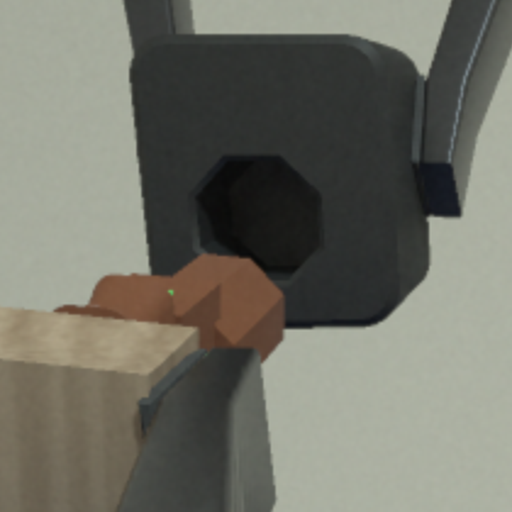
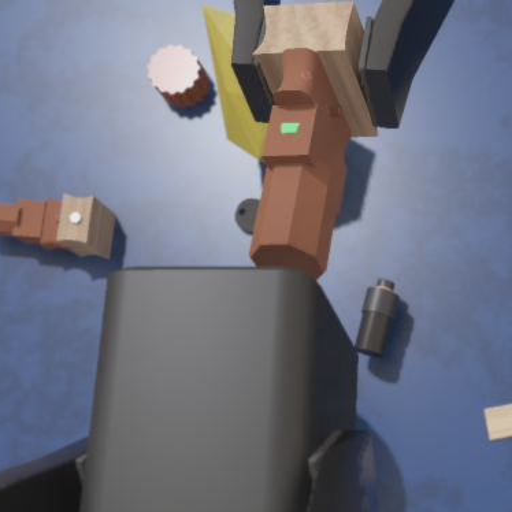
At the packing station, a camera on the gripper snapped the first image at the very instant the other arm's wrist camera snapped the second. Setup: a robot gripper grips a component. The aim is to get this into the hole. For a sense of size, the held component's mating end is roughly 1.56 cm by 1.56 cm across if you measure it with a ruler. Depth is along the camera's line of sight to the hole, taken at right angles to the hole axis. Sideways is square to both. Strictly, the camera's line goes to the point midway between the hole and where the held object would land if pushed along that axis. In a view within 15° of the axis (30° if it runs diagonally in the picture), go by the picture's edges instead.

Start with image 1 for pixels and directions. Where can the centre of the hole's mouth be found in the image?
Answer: x=256, y=221
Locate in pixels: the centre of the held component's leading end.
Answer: x=228, y=309
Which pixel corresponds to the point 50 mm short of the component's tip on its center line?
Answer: x=95, y=433
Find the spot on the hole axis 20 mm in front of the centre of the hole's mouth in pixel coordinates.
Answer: x=224, y=232
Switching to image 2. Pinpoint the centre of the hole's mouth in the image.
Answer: x=264, y=327
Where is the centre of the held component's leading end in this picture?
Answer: x=287, y=265
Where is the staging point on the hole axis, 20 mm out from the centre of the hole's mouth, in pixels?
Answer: x=270, y=240
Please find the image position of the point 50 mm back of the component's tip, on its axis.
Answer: x=319, y=97
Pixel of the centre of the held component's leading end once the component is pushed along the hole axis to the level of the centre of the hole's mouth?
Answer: x=282, y=347
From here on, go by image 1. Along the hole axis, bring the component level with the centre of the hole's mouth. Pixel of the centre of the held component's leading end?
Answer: x=260, y=292
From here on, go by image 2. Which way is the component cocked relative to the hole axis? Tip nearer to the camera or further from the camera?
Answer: Nearer
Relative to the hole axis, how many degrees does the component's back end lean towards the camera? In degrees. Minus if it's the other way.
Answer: -6
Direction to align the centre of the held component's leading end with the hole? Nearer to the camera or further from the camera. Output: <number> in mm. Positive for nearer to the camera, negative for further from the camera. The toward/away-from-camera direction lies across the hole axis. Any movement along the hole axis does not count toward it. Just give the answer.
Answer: 10
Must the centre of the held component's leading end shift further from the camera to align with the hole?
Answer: No
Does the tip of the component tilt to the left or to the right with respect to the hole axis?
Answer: Left
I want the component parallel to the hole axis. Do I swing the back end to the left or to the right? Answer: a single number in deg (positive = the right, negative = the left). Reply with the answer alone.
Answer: -6
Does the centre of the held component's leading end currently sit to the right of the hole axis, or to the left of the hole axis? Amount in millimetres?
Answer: Right, 4 mm
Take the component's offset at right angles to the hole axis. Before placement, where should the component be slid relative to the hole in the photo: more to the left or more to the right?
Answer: It should be slid more to the left.
